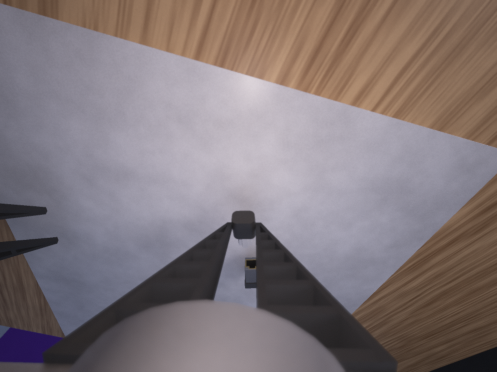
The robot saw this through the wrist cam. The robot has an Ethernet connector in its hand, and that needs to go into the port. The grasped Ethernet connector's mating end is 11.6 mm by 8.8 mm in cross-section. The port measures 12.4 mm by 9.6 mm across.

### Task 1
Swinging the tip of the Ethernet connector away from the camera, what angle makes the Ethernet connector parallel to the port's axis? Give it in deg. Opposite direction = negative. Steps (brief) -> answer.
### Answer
If it were straight, the Ethernet connector would be seen about 43° from end-on
It's seen about 30° from end-on
Its tail end leans 43 - 30 = 13° nearer to the camera, so its tip points further from the camera
So: -13
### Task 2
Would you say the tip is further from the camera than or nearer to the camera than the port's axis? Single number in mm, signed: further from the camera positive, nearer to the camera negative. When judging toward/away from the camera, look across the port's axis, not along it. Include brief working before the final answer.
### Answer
Tip at (245, 242), port at (252, 263)
Gap along the axis ≈ 34.6 mm
Pushed straight in, it lands at (248, 266)
Its miss has a component of 3.3 px nearer to the camera
Scale that way ≈ 0.87 px/mm
Offset = 3.3 / 0.87 = 3.8 mm
So: -3.8
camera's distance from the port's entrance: 21.6 cm
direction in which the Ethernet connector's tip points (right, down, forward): [0.04, 0.71, 0.70]
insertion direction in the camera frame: [0.06, 0.85, 0.53]
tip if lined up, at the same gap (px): (250, 238)
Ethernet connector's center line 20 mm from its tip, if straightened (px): (243, 225)
